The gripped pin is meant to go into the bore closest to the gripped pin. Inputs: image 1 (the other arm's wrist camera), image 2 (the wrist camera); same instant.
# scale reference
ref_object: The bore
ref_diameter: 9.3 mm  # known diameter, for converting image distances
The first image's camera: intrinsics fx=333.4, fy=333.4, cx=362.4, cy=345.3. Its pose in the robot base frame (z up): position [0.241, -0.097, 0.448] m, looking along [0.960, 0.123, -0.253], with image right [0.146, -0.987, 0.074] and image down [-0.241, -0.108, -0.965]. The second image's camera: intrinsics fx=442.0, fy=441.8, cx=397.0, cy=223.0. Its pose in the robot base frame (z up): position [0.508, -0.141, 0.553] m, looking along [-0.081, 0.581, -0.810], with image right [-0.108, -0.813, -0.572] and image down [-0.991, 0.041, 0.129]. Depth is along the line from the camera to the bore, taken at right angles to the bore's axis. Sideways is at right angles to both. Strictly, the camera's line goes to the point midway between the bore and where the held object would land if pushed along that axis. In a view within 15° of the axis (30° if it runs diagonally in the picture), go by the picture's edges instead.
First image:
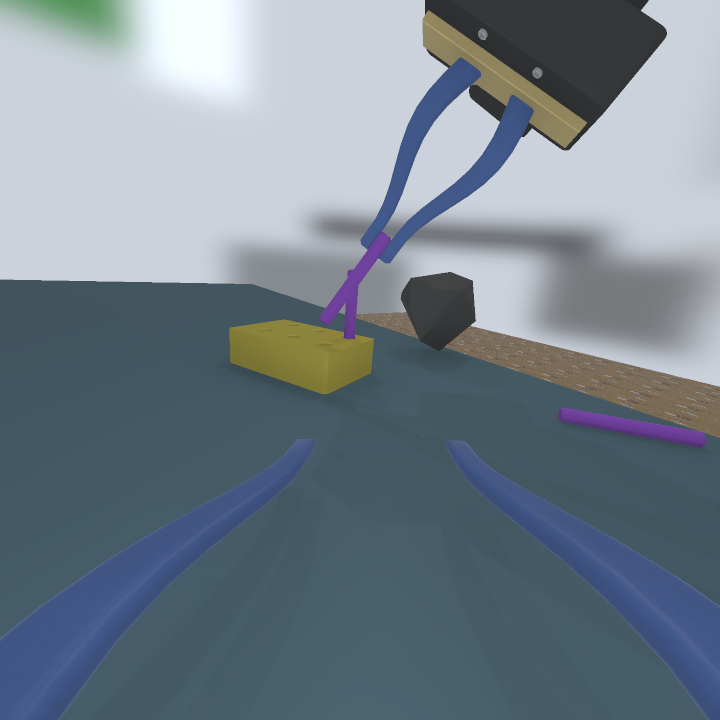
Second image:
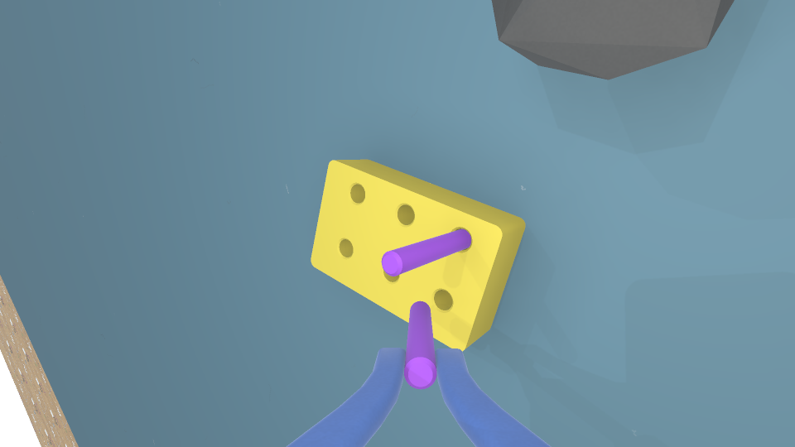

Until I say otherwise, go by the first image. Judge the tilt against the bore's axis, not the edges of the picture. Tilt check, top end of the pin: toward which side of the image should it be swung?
Left

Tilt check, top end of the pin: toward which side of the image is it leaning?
Right

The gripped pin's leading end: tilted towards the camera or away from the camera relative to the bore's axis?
Away

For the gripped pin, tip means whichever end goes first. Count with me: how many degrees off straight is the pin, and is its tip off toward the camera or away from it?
5.8 degrees, away from the camera.
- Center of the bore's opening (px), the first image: (325, 344)
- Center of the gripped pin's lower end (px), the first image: (323, 321)
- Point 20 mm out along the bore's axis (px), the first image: (326, 315)
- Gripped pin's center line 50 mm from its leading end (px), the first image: (368, 260)
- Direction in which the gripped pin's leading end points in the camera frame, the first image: [-0.60, 0.77, 0.23]
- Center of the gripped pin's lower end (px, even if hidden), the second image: (420, 310)
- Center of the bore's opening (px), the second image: (442, 300)
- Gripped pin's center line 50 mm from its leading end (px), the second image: (420, 350)
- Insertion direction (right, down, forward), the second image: [0.57, -0.13, 0.81]
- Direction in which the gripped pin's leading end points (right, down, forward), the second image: [0.05, -0.04, 1.00]
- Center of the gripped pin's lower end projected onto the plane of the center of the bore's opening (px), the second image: (438, 300)
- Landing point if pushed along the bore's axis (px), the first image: (322, 343)

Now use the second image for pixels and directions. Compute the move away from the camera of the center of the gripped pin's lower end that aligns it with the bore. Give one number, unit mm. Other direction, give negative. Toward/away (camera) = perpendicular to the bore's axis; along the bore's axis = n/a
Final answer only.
-1.6
